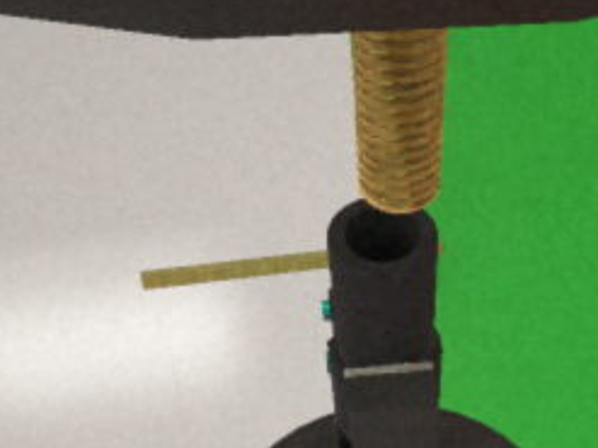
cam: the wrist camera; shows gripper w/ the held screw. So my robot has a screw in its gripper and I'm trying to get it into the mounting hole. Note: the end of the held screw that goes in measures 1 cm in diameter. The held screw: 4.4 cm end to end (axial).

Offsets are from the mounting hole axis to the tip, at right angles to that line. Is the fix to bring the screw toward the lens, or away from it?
Away from the lens, 13 mm.
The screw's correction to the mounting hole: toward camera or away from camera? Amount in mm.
Away from camera, 13 mm.
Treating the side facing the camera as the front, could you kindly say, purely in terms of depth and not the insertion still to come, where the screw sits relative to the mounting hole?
In front of it
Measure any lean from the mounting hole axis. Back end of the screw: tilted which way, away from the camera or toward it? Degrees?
Away from the camera, 3°
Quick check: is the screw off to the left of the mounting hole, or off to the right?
It's off to the right.
